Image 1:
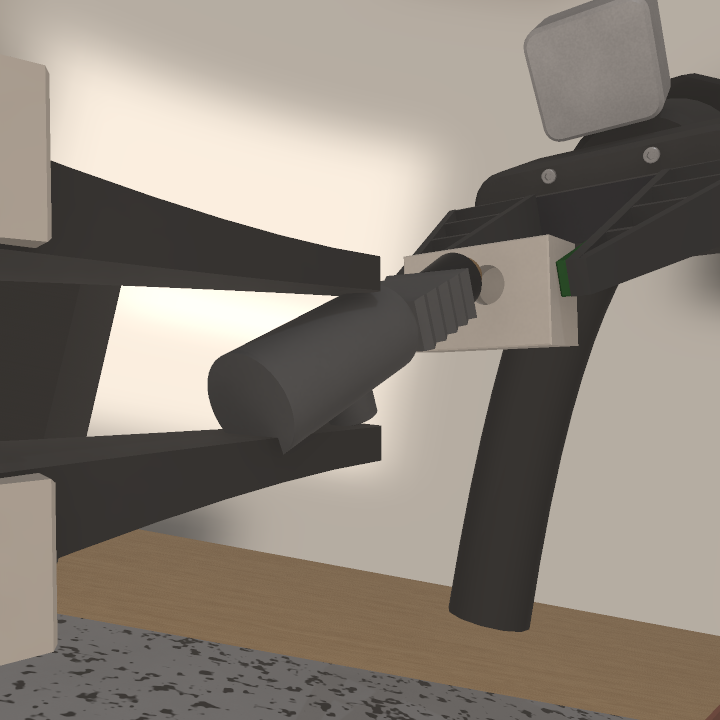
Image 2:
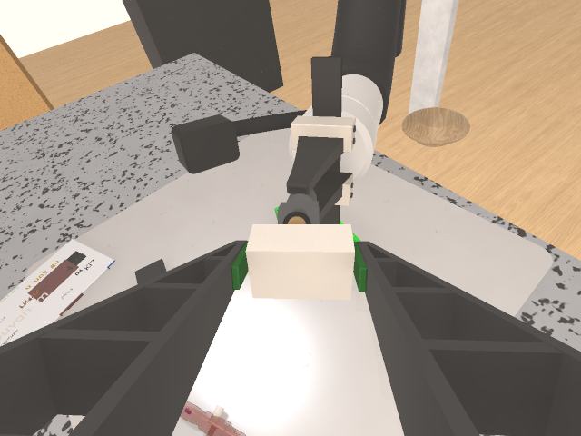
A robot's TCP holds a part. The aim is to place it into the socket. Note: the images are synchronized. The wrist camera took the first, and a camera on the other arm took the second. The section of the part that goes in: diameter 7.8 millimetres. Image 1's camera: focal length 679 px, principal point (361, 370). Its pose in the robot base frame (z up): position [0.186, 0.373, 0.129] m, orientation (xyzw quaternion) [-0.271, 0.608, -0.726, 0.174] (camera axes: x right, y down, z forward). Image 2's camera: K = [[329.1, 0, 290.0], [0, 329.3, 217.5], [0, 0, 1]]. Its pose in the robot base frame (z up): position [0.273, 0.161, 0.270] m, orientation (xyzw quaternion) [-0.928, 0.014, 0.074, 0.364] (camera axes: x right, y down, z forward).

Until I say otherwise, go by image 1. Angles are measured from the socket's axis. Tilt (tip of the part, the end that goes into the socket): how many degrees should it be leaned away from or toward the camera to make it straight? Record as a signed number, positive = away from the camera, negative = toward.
-5°
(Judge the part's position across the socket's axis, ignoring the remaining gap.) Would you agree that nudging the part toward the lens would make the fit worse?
No
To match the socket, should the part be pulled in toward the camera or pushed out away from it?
Pulled in
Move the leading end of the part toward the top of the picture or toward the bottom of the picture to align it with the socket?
Down
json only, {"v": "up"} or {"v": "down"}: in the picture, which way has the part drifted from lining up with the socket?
{"v": "up"}
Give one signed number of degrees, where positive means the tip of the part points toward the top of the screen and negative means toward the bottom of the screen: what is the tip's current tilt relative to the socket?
21
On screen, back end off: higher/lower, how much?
Lower, 21°
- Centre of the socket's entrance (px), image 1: (486, 284)
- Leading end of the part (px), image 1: (466, 274)
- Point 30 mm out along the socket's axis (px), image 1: (412, 271)
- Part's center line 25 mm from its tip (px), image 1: (407, 310)
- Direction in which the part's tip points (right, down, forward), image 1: [0.56, -0.38, 0.74]
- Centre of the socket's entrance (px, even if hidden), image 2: (292, 242)
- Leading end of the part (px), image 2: (296, 228)
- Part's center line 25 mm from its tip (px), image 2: (299, 214)
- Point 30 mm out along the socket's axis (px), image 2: (295, 202)
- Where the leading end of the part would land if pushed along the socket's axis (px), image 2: (295, 238)
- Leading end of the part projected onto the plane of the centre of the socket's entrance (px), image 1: (480, 276)
